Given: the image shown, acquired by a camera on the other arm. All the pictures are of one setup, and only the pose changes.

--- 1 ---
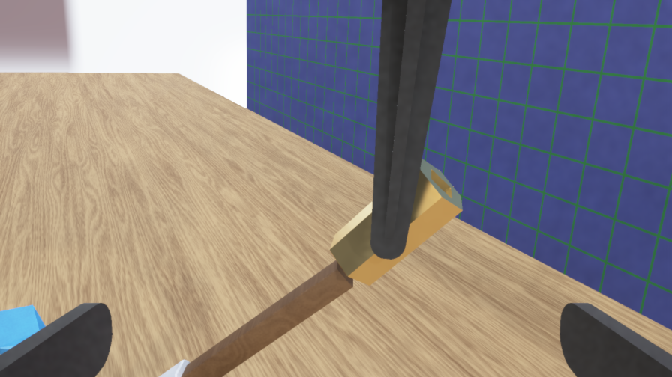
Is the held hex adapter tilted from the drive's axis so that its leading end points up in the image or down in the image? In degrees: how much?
Down, 5°
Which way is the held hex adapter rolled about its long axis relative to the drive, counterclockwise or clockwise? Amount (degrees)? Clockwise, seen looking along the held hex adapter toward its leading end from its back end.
0°

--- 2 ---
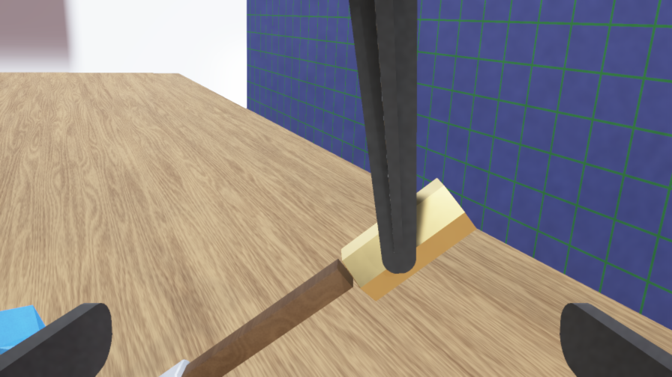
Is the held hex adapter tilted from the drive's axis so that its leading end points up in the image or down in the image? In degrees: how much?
Down, 2°
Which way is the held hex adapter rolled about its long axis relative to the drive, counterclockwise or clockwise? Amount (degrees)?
0°

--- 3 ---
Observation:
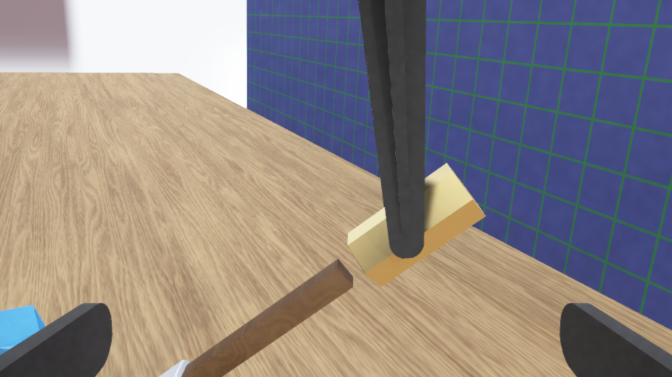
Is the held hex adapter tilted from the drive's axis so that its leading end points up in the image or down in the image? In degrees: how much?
0°
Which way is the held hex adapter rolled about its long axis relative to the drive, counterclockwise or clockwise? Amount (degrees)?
0°

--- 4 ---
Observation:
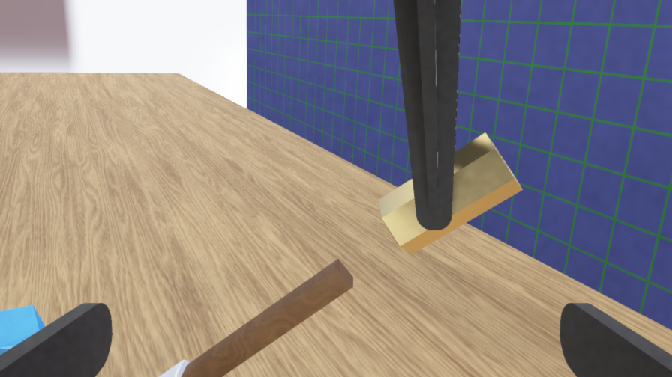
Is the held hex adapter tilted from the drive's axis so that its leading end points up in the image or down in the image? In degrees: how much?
Up, 4°
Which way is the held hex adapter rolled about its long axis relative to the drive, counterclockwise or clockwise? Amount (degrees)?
Counterclockwise, 14°

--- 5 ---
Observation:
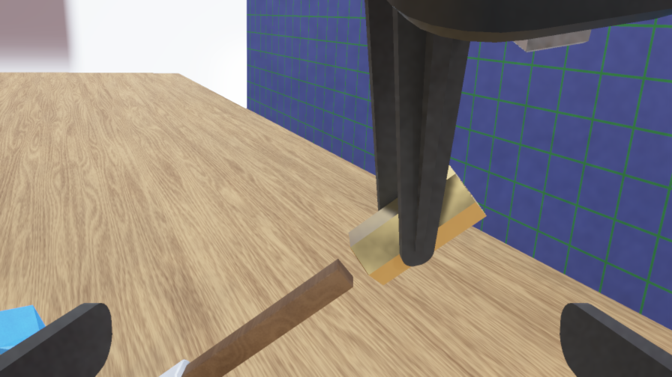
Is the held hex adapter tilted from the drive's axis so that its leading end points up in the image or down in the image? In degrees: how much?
0°
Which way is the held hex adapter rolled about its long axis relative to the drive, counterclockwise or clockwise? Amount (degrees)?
Counterclockwise, 7°

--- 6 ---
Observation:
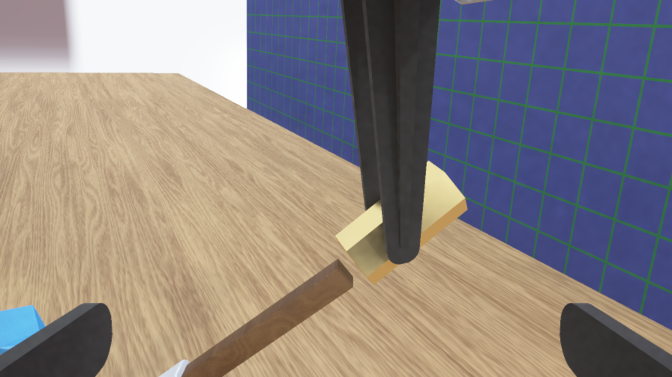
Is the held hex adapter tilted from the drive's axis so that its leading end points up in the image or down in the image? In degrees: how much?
Down, 4°
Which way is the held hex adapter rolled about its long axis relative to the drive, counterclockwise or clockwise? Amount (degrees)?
Counterclockwise, 19°

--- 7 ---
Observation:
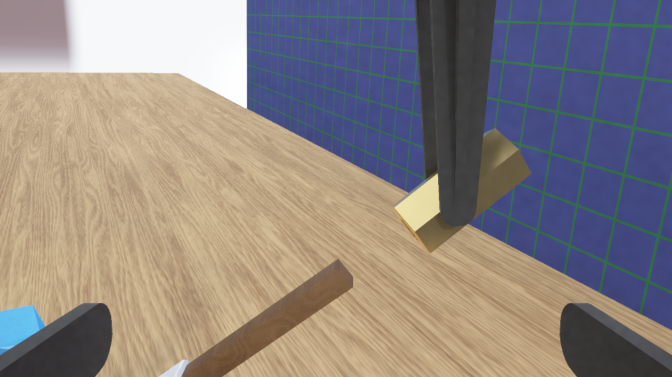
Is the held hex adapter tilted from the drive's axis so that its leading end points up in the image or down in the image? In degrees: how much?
Down, 4°
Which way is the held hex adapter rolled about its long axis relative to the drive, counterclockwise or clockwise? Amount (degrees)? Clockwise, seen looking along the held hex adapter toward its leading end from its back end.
Clockwise, 13°
